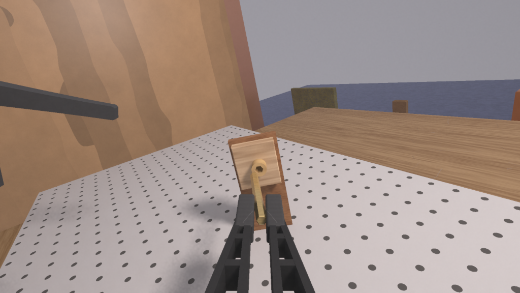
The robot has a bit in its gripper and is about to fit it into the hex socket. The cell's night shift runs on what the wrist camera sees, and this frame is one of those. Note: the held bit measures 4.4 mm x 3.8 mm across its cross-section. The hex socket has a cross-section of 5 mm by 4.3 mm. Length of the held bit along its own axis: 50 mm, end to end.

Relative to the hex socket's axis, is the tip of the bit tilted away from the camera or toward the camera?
Away

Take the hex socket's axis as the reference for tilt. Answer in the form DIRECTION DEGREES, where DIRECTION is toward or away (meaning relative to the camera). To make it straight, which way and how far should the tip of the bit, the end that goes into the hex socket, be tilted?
toward 6

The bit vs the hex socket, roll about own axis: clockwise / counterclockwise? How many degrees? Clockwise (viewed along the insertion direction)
Can't tell exactly from this view: probably between 19° clockwise and 17° counterclockwise. A closer look or another angle would help.

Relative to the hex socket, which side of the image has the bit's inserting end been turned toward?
Left

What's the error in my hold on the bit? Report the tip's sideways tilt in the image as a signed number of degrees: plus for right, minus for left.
-4°

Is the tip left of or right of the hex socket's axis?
Left

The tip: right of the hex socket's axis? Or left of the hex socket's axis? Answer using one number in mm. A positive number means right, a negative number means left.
-3

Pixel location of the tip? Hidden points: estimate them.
(253, 175)

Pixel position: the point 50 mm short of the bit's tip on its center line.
(261, 220)

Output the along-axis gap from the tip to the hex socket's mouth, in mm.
7 mm

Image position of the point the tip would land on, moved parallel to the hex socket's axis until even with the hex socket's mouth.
(254, 170)

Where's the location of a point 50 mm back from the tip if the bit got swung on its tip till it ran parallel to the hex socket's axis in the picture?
(251, 232)

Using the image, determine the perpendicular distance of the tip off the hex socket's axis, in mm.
3 mm
